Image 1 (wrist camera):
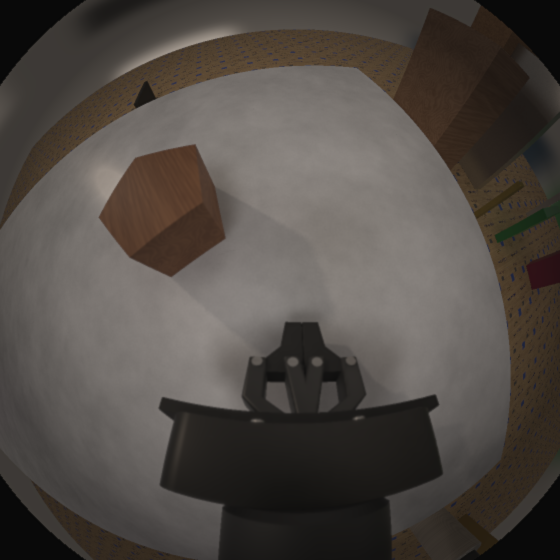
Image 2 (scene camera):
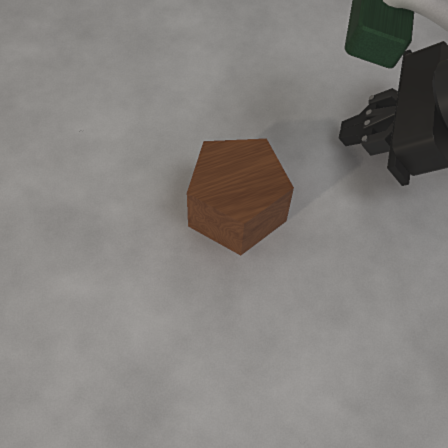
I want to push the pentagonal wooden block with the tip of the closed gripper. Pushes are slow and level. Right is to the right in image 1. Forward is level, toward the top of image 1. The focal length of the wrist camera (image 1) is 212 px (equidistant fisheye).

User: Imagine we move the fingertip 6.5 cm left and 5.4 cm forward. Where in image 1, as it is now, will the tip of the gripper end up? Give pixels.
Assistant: (193, 236)

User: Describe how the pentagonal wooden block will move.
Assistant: It slides along with almost no turn.
